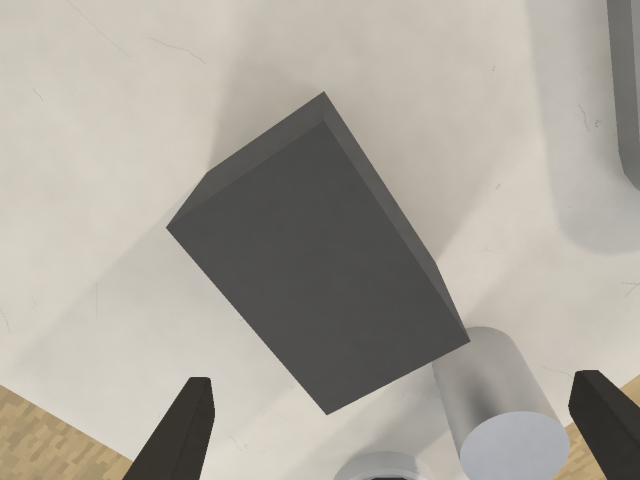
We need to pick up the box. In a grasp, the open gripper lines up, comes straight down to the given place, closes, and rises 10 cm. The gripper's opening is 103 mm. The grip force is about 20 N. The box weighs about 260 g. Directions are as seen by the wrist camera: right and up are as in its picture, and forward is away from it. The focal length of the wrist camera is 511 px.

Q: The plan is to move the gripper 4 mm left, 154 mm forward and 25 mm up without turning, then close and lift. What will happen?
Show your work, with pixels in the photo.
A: Open fingertips: (260, 274) and (435, 271)
Their height above the table: 40 mm
Way in: a finger hits the box at (247, 309).
Answer: A finger hits the box on the way in.

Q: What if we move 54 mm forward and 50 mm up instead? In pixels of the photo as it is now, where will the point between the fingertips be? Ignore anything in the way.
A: (372, 223)

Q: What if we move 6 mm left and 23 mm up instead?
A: (370, 310)

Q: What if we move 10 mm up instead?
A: (391, 357)

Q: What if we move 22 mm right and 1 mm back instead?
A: (469, 393)

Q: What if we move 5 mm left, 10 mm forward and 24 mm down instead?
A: (370, 459)

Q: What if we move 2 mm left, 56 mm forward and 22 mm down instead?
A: (367, 406)
